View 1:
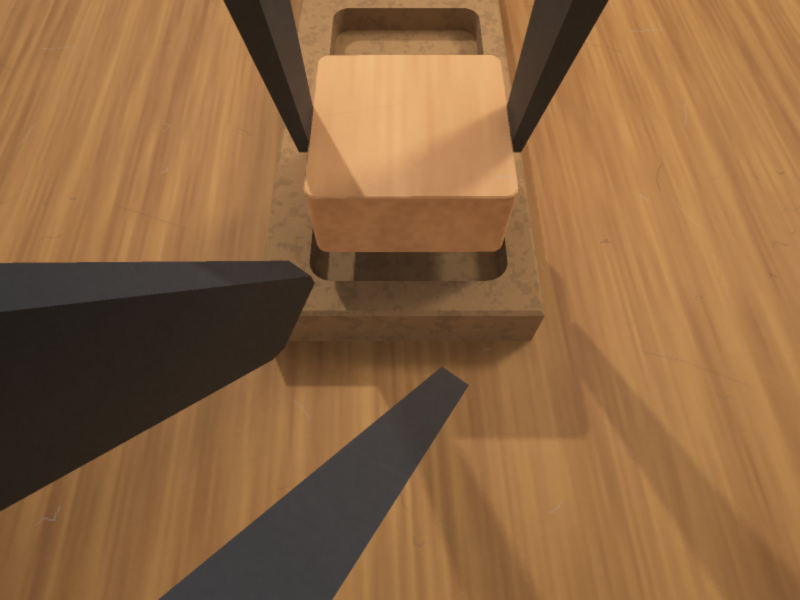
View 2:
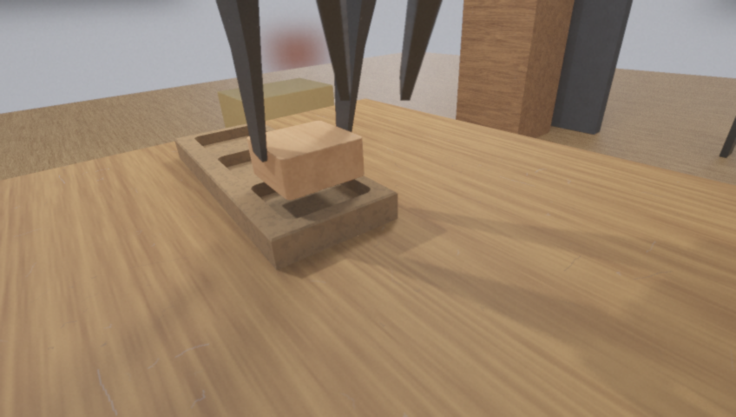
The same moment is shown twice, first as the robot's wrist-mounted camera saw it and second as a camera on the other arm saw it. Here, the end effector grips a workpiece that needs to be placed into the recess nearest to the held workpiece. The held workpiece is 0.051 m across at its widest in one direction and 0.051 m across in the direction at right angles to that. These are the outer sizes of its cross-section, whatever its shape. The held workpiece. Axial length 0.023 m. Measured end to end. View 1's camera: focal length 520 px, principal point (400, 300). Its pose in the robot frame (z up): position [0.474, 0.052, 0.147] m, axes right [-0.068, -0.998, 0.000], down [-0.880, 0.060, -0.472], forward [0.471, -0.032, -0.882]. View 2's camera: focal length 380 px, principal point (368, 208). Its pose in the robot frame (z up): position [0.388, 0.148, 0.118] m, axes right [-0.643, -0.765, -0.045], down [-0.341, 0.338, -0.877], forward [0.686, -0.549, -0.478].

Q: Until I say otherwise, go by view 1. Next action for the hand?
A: It's lined up and straight, so push it straight in.
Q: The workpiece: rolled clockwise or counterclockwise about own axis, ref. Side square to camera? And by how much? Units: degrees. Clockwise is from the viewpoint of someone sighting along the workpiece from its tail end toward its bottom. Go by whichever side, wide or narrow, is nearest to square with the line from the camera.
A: 1.3° counterclockwise
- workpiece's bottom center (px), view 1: (408, 180)
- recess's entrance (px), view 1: (407, 200)
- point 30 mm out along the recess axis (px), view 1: (409, 127)
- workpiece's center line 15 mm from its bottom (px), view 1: (409, 143)
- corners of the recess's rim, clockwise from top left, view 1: (321, 133), (492, 133), (509, 280), (307, 280)
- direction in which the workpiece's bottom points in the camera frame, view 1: [0.00, 0.47, 0.88]
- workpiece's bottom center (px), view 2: (308, 174)
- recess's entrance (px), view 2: (309, 188)
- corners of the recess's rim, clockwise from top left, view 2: (247, 186), (326, 163), (375, 190), (287, 222)
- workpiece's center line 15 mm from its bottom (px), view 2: (305, 150)
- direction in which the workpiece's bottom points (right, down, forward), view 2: [0.05, 0.88, 0.48]
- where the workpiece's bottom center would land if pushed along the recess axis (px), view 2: (310, 188)
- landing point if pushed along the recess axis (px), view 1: (408, 201)
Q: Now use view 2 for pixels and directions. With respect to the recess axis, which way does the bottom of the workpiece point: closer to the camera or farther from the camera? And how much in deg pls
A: 0.0°
